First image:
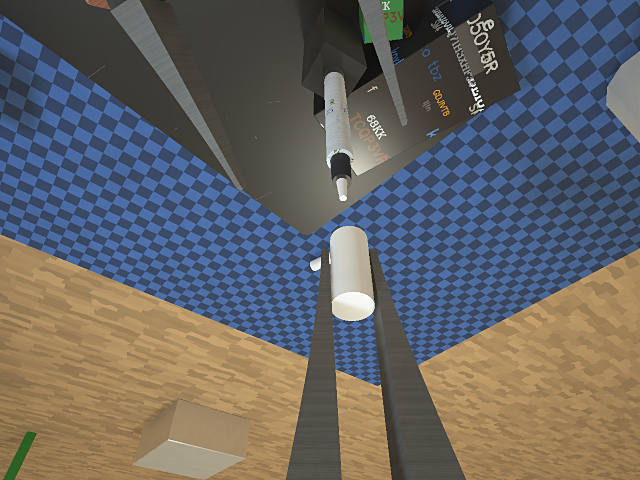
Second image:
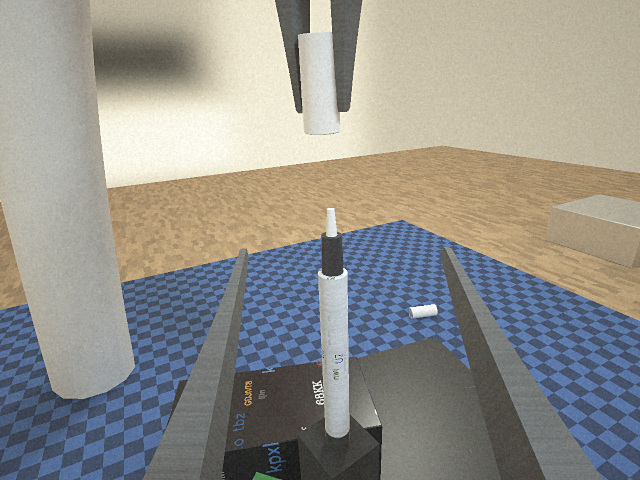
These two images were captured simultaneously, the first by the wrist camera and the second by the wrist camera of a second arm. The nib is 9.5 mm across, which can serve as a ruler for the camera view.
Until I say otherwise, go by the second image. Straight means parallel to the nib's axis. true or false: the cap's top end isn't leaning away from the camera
true
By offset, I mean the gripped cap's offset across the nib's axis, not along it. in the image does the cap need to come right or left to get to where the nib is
right
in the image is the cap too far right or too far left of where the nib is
too far left
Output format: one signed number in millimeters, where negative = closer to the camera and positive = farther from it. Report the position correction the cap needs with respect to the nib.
4.3
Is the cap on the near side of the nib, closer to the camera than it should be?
Yes
